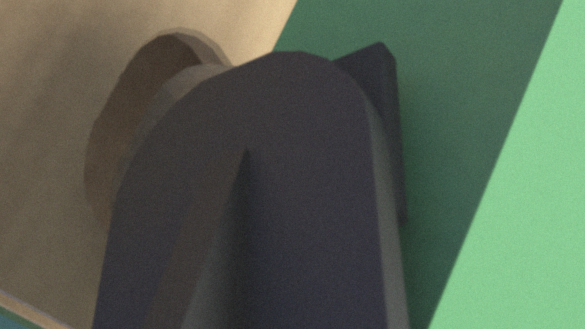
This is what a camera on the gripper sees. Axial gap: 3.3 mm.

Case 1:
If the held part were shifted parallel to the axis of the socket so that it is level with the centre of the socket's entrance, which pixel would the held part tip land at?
(161, 165)
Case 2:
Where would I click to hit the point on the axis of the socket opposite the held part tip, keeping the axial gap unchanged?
(191, 143)
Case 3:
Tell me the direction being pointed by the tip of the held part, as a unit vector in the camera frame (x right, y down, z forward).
[-0.76, -0.17, 0.63]
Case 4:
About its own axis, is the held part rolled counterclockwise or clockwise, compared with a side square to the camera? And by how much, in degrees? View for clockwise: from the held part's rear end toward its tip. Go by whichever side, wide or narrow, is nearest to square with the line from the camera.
23° clockwise
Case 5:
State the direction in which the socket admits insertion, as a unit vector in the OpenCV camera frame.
[-0.76, -0.17, 0.63]
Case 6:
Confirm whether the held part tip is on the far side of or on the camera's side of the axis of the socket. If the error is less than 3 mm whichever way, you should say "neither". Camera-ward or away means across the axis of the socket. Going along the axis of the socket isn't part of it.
neither
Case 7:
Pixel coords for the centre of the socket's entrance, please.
(168, 140)
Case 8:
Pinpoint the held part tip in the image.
(183, 169)
